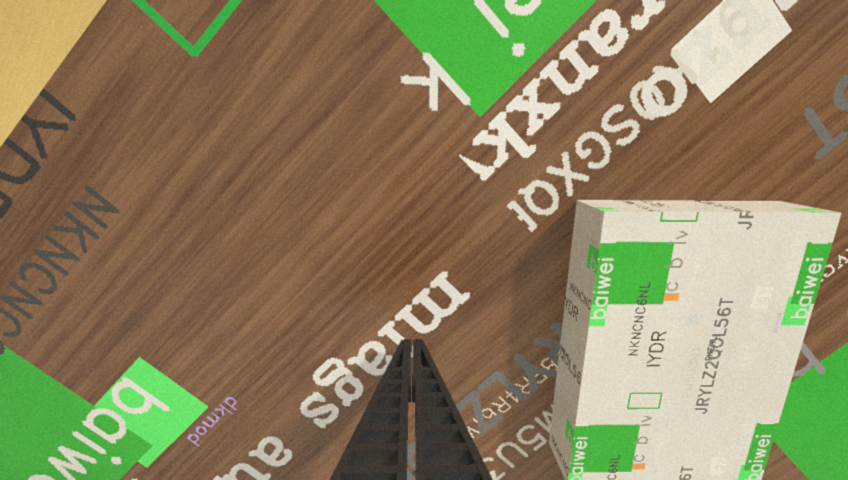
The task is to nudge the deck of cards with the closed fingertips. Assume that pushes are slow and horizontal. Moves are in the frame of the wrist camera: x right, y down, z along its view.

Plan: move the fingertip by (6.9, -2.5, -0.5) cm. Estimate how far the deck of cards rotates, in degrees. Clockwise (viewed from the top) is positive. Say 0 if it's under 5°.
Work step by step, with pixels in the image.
The push goes from (412, 346) to (629, 271).
In the image, it goes mostly right.
The center of mass is at (671, 346).
The push's line passes above the center of mass.
Pushing right, above the center of mass, turns it clockwise.
Answer: 18
